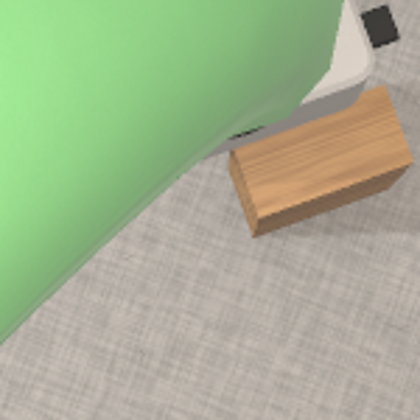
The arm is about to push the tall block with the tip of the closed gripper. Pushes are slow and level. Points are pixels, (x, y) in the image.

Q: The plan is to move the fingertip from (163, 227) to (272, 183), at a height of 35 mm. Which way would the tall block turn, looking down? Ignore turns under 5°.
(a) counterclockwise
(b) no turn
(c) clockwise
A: b
